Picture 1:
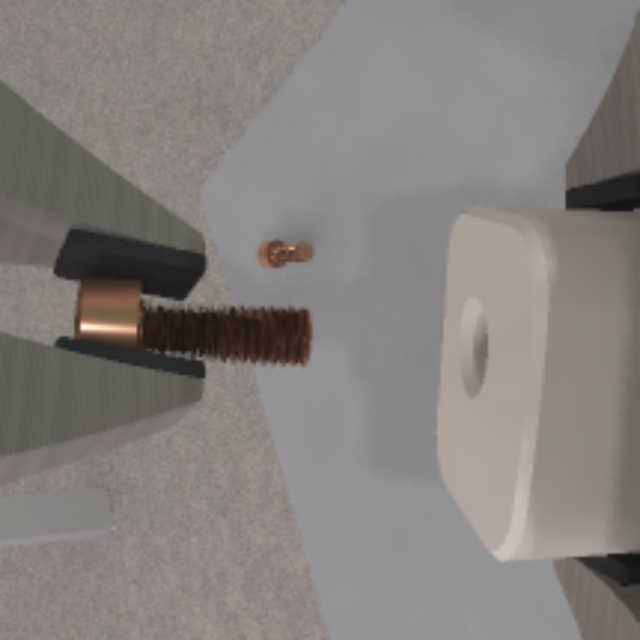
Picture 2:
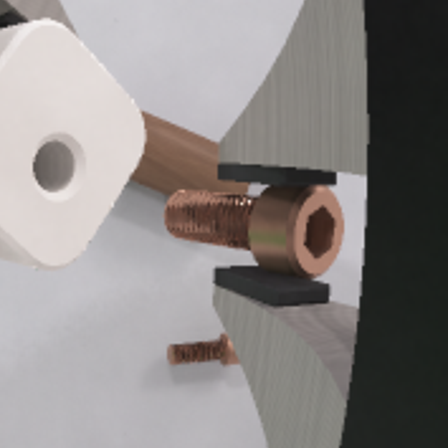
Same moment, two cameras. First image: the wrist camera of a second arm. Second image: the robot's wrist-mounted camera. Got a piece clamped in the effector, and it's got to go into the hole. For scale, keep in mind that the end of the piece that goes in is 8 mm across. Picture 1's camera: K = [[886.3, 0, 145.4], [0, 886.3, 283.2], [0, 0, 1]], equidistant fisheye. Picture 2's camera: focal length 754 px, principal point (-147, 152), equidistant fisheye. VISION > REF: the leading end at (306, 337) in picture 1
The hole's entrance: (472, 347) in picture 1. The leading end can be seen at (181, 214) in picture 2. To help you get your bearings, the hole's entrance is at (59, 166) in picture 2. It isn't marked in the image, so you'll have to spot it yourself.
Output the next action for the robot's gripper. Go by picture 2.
Swing the piece's tail end 4 degrees to the far side, pivoting on its leading end. Shift the piece 6.0 mm toward the top of the picture and 12.3 mm to the near side. Then slide it straight in.
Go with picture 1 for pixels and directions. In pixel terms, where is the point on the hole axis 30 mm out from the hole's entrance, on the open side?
(212, 345)
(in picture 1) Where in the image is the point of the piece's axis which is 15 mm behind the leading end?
(189, 331)
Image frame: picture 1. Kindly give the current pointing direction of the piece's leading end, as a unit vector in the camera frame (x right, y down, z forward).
[1.00, 0.05, -0.02]
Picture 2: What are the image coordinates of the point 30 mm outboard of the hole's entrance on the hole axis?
(183, 173)
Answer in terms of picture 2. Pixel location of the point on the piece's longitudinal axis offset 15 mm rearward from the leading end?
(246, 222)
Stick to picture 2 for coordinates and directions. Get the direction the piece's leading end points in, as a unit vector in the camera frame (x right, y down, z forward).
[-0.27, -0.02, 0.96]
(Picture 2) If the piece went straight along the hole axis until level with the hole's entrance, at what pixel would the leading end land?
(111, 206)
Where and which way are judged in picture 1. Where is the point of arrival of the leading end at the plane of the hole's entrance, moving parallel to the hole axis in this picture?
(442, 338)
